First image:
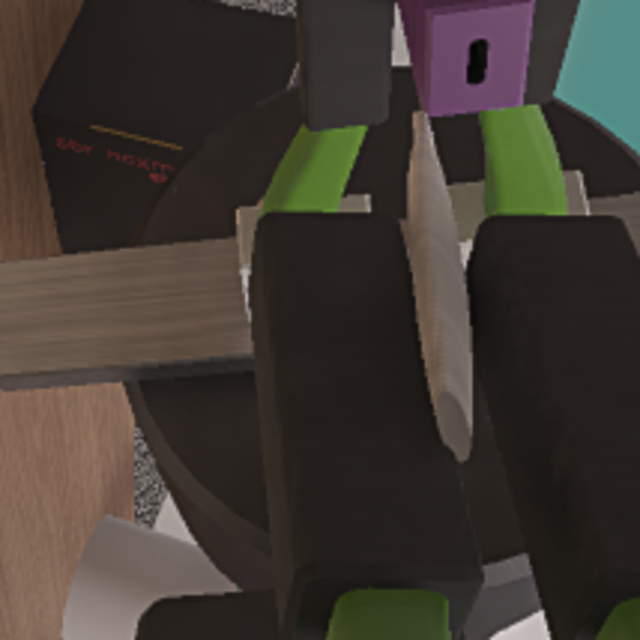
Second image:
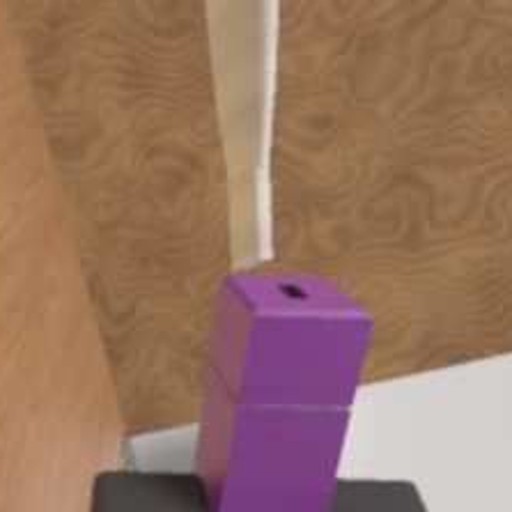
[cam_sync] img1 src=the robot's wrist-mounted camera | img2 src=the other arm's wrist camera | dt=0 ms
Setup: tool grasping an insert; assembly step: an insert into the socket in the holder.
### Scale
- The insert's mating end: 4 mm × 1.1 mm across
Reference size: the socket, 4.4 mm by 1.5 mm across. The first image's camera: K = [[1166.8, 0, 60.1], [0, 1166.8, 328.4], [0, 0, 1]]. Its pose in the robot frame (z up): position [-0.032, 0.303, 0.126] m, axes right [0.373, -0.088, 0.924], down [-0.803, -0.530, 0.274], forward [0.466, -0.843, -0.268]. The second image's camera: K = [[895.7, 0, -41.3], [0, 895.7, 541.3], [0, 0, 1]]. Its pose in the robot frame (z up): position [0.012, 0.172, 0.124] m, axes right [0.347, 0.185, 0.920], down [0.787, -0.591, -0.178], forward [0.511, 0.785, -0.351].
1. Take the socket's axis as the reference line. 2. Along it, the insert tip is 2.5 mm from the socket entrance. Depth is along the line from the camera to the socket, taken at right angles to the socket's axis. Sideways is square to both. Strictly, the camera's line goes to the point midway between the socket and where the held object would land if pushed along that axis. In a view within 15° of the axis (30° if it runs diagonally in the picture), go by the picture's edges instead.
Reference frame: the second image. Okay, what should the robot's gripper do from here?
Tilt the insert's rear end 12° right and 19° to the near side, pivoting on its tip. Twist it 12° clockwise, as seen from its rear end. Move the insert 2.9 mm right and 5.3 mm to the far side. Then guide it straight in.

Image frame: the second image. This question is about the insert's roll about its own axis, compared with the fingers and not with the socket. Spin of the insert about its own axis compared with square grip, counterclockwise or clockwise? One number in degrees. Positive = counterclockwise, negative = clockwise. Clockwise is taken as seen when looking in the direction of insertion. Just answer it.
21
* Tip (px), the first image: [424, 133]
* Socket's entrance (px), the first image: [477, 62]
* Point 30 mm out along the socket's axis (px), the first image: [565, 370]
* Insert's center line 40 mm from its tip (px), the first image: [451, 407]
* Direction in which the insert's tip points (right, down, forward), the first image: [0.23, -0.48, 0.85]
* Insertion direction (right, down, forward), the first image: [0.05, -0.77, 0.64]
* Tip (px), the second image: [251, 265]
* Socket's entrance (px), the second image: [292, 291]
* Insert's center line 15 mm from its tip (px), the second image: [242, 17]
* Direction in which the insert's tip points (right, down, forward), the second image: [0.08, 0.99, 0.12]
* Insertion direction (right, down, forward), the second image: [-0.01, 0.88, 0.48]
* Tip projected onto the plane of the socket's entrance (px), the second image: [244, 305]
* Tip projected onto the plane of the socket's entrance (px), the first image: [419, 112]
